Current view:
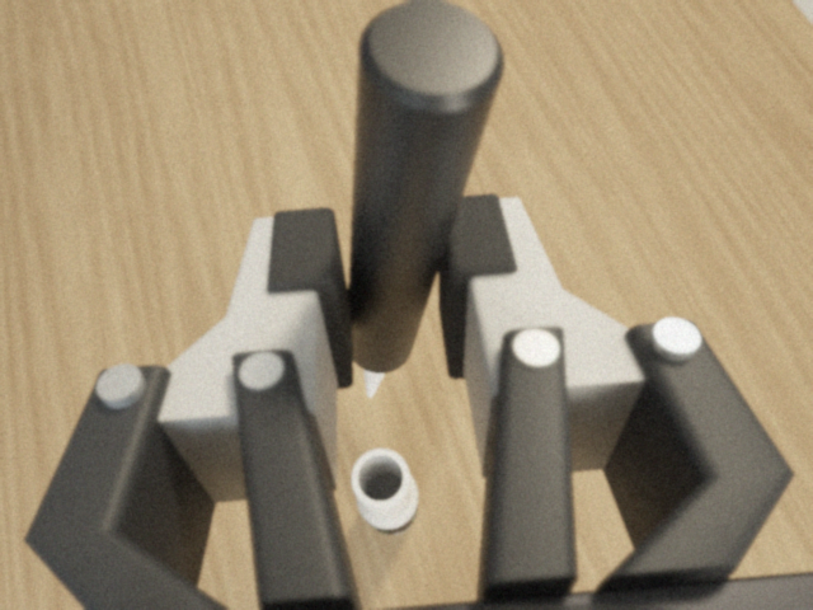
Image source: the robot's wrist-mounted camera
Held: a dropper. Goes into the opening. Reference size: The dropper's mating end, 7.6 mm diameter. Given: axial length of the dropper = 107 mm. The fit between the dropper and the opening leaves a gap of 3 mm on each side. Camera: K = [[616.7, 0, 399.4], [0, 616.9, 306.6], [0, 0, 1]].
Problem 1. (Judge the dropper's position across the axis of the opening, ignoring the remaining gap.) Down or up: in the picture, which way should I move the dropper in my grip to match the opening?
down

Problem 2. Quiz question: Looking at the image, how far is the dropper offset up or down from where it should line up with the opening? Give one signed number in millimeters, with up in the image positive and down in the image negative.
+14 mm

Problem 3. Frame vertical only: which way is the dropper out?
Toward the top

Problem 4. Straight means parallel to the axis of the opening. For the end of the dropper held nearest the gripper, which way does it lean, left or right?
right

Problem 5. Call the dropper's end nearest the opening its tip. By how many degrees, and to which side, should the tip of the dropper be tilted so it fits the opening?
7° to the right
